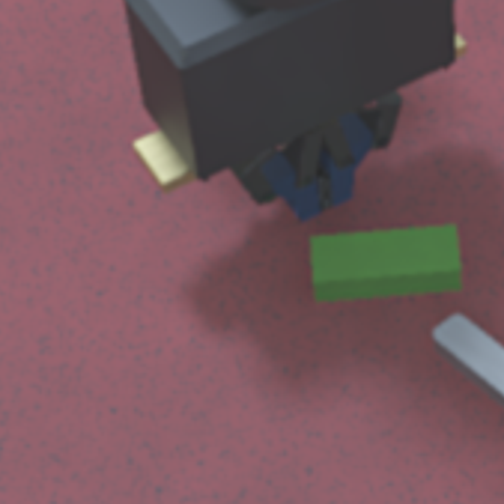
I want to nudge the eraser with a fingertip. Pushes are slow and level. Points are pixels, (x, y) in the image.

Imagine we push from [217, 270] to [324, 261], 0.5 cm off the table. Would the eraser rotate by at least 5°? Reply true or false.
false
